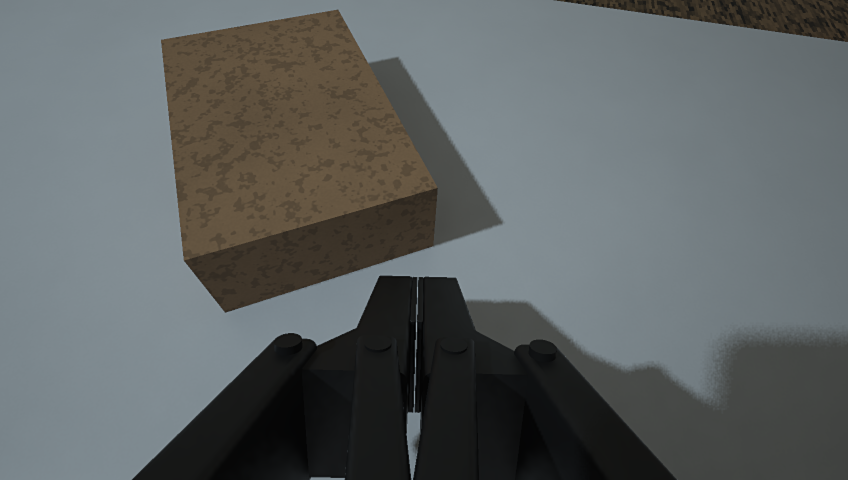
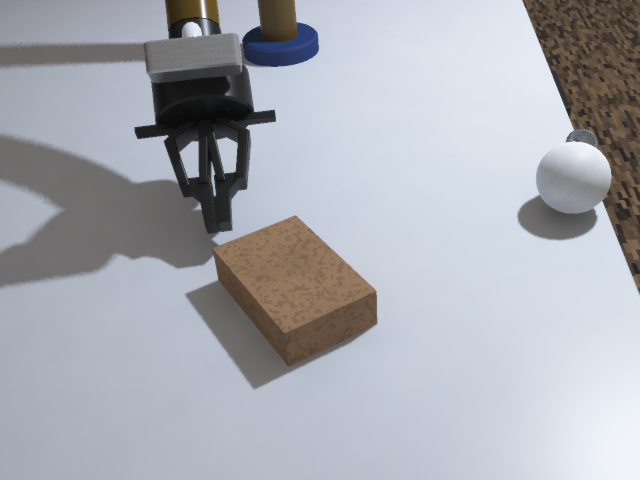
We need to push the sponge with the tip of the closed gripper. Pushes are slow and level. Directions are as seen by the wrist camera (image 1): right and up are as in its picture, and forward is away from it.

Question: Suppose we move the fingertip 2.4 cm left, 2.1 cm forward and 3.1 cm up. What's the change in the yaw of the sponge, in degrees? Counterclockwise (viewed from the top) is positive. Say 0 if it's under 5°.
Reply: 0

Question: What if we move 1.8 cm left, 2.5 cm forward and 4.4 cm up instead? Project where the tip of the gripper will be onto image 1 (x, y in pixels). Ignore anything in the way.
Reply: (360, 164)
